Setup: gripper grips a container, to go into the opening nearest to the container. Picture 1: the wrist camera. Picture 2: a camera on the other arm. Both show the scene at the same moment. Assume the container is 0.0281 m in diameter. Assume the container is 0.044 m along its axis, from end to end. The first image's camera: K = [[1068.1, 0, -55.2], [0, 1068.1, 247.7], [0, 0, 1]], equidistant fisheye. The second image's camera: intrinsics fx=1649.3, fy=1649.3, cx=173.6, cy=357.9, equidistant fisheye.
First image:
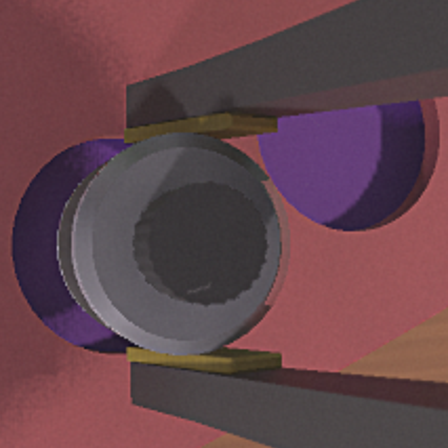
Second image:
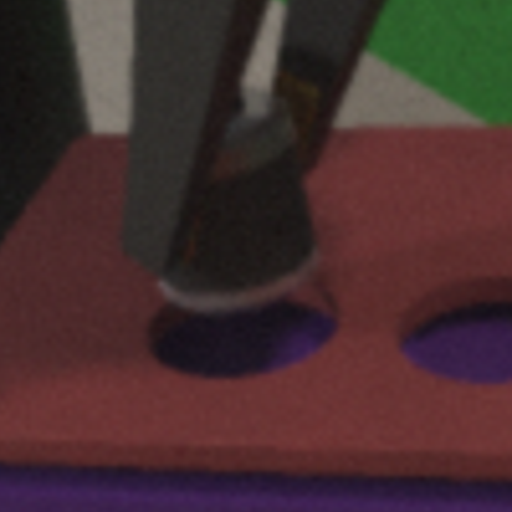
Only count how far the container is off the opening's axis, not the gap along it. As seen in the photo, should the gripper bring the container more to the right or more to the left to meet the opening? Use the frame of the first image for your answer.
It should bring it more to the left.

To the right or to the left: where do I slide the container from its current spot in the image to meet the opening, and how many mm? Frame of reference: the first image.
To the left, 1.9 mm

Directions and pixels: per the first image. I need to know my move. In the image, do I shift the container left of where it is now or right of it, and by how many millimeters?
Left of it, 1.9 mm

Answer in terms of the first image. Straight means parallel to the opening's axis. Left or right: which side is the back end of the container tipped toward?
Left

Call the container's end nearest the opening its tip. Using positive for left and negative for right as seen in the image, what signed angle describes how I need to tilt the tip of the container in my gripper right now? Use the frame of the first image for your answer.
5°

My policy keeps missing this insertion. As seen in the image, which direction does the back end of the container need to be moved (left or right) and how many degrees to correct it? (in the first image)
Right, 5 degrees
